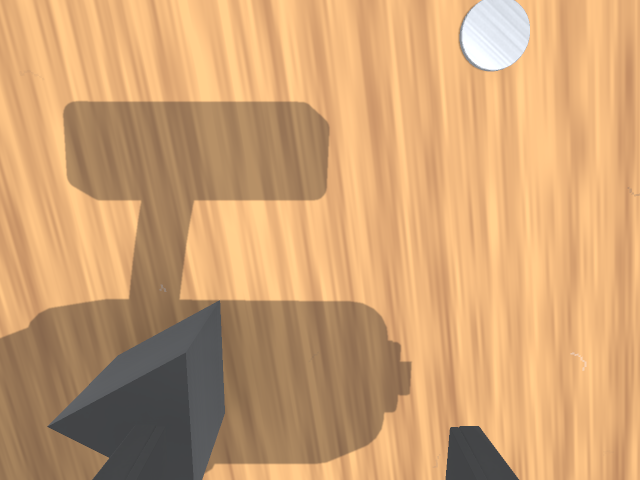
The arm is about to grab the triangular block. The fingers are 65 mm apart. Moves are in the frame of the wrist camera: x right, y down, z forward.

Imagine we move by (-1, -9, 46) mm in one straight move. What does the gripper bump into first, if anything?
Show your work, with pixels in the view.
Path of the gripper's tip: (308, 463) to (309, 364)
Height above the table: 53 mm to 6 mm
After 13 mm, a finger hits the triangular block at (176, 394).
Answer: The triangular block

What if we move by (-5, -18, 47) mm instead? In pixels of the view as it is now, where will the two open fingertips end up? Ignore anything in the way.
(204, 338) and (391, 339)
